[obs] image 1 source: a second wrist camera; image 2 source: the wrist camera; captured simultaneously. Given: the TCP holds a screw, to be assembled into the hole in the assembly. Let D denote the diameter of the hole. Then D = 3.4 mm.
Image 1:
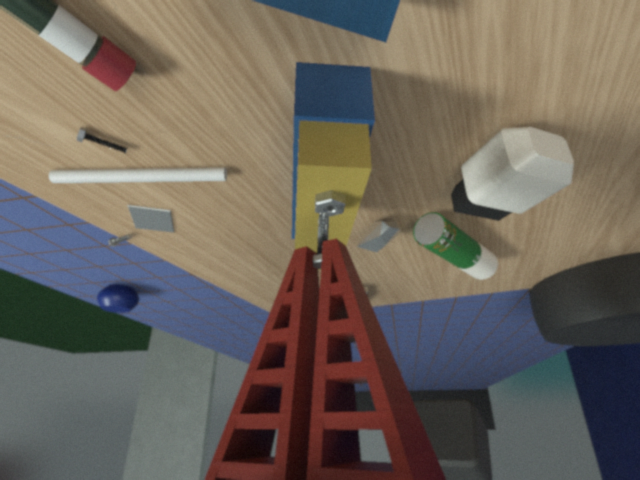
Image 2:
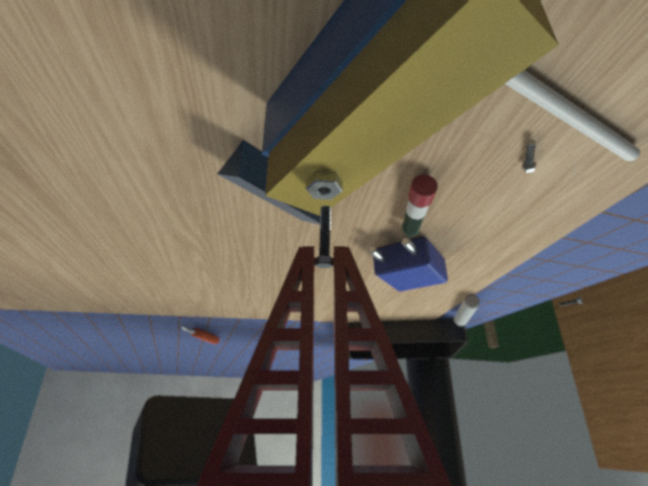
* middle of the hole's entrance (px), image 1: (329, 209)
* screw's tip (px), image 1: (323, 215)
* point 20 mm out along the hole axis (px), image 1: (330, 272)
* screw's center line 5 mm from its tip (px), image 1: (323, 230)
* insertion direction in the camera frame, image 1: [0.00, -0.90, 0.44]
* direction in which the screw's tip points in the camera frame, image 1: [0.04, -0.83, 0.55]
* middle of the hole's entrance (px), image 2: (324, 191)
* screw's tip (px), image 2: (325, 207)
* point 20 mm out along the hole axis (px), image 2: (324, 260)
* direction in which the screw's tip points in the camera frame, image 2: [0.03, -0.94, 0.33]
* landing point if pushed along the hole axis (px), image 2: (325, 196)
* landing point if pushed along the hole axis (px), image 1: (323, 205)
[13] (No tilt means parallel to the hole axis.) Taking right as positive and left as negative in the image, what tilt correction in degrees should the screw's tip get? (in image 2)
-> -2°
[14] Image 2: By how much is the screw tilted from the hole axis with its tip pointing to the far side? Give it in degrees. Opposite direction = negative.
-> -7
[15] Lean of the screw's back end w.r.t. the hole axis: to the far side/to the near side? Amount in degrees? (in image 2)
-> 7° to the far side
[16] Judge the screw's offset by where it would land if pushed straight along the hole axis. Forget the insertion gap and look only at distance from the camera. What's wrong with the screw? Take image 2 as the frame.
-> Too far from the camera.
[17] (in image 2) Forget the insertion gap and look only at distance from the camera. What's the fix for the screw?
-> Move it toward the camera.
